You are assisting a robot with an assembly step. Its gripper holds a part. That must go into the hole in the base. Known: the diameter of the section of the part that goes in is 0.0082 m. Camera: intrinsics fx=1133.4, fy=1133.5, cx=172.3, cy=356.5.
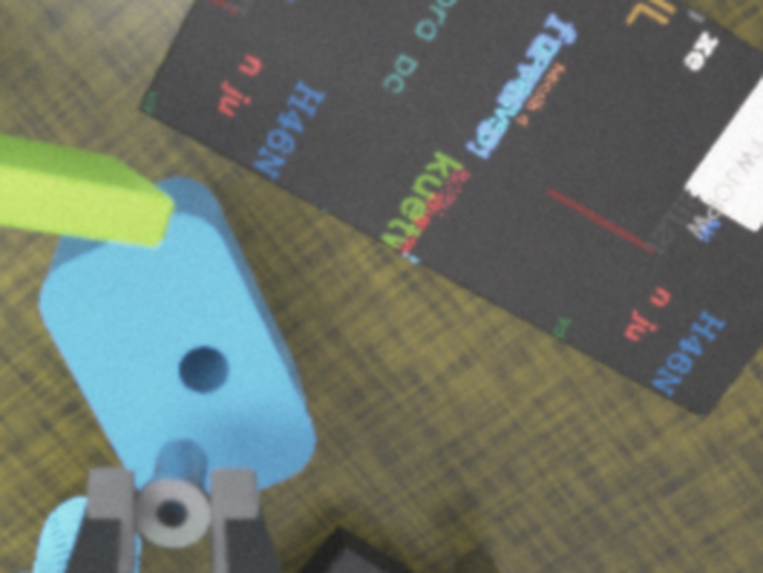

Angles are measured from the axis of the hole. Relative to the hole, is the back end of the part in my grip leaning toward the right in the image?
No

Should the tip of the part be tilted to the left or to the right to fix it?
The tip should be tilted to the left.

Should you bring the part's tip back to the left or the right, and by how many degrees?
The left, 6°

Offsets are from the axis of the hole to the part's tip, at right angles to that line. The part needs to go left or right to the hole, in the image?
Right

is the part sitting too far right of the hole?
no

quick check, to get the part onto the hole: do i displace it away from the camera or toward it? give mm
toward the camera, 9.0 mm
